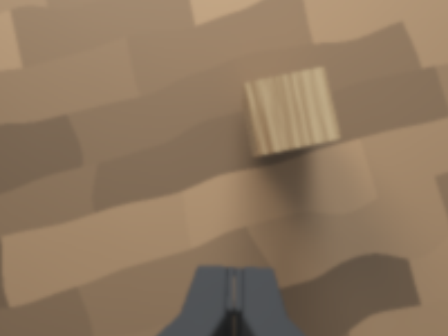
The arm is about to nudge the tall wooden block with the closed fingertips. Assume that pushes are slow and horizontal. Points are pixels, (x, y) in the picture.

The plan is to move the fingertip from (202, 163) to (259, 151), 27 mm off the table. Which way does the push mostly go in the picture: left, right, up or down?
right

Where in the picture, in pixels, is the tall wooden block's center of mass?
(282, 119)

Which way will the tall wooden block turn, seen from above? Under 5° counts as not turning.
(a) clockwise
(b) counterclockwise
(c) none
b
